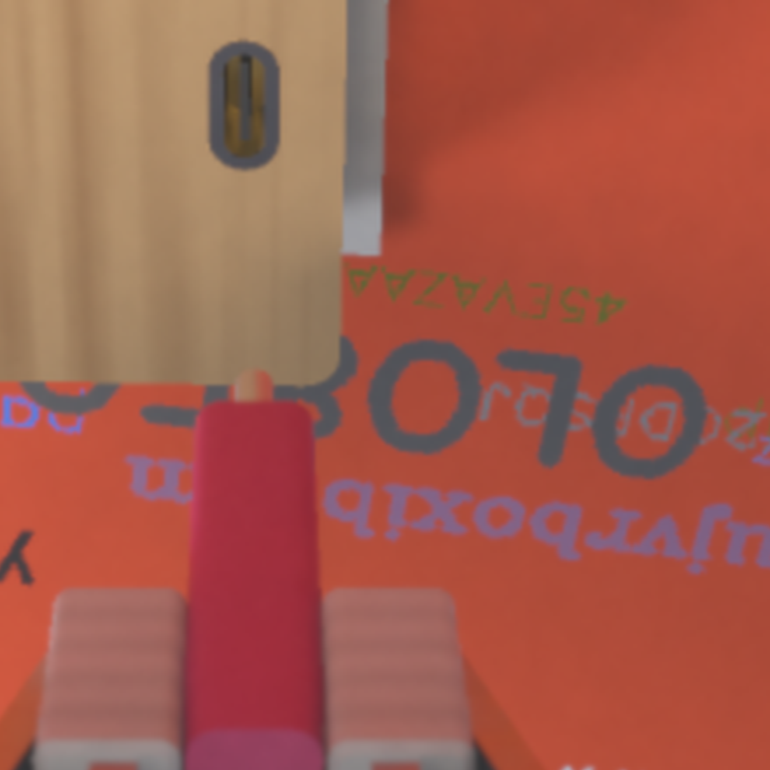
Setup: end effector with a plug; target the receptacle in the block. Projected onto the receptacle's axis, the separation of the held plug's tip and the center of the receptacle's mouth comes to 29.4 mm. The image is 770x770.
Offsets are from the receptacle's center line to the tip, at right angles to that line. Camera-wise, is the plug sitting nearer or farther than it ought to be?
farther
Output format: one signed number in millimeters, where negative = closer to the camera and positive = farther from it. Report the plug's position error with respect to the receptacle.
7.1
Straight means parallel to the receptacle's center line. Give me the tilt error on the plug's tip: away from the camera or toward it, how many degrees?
Away from the camera, 7.3°
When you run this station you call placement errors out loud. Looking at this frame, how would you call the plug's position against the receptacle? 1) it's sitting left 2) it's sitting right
2
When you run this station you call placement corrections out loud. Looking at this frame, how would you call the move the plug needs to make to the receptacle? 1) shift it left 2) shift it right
1
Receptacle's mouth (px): [244, 106]
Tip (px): [254, 422]
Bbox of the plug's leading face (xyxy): [235, 367, 273, 476]
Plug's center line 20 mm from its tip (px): [254, 596]
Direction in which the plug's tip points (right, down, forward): [0.00, -0.40, 0.92]
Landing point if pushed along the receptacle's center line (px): [266, 188]
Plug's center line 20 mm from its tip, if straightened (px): [243, 631]
